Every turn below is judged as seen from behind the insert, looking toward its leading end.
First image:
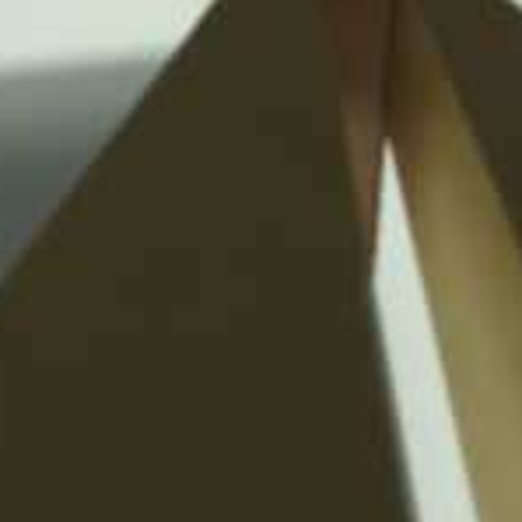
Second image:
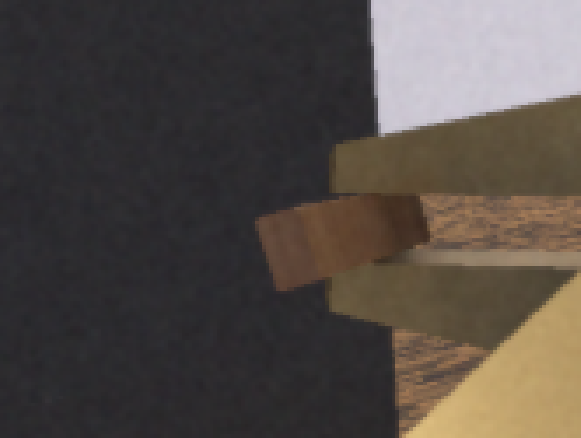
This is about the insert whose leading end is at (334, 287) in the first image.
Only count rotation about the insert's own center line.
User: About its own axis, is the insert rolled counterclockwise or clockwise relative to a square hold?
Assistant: Clockwise
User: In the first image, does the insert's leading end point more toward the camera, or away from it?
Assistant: Away
